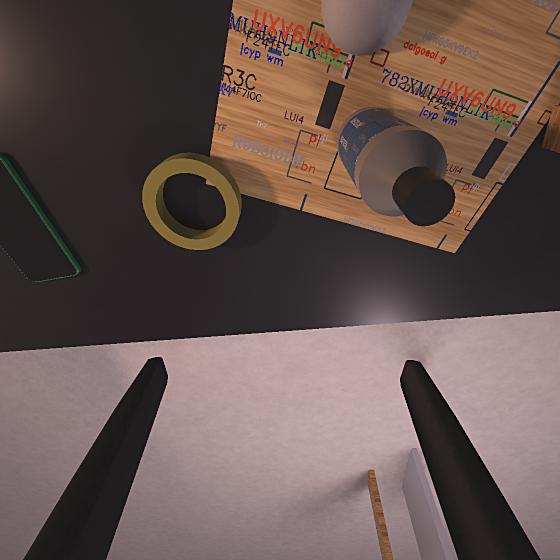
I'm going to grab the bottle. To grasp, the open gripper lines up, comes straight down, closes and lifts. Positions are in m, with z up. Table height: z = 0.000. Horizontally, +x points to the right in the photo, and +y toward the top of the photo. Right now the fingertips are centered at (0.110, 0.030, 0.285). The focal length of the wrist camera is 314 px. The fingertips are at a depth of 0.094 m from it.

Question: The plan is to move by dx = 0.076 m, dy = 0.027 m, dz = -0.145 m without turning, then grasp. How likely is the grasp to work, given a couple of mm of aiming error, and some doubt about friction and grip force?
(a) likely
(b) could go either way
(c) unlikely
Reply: c
